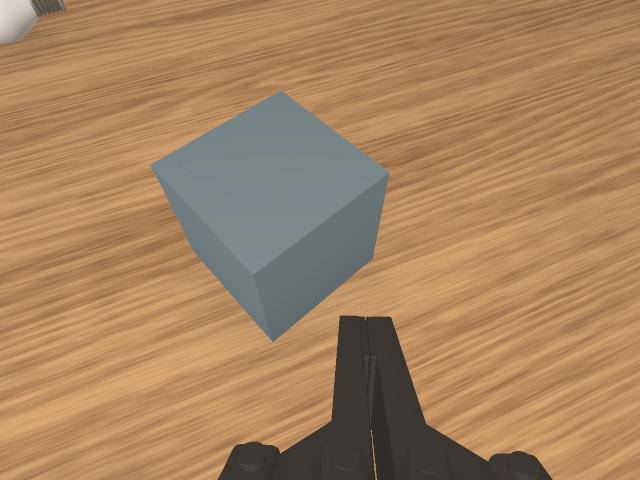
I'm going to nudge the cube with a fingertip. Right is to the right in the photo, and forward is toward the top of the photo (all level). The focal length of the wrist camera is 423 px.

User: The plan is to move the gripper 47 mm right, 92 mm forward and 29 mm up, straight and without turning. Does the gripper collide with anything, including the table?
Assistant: No.
